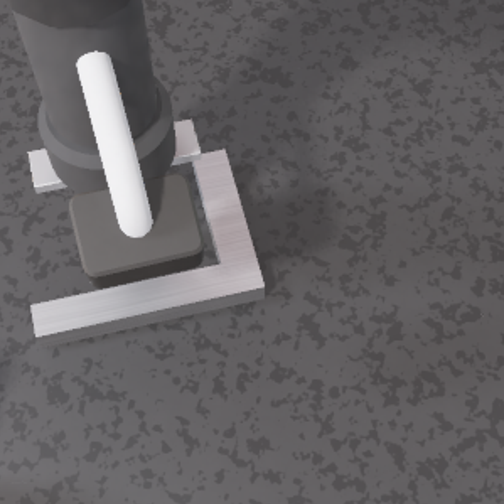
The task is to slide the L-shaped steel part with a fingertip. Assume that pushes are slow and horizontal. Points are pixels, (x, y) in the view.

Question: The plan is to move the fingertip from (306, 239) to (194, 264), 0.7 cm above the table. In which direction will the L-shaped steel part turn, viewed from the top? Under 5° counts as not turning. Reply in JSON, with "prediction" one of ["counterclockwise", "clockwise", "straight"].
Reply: {"prediction": "straight"}

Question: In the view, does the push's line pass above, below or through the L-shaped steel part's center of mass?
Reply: Through it

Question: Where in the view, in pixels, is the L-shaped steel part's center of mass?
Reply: (177, 267)

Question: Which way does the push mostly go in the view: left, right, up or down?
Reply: left
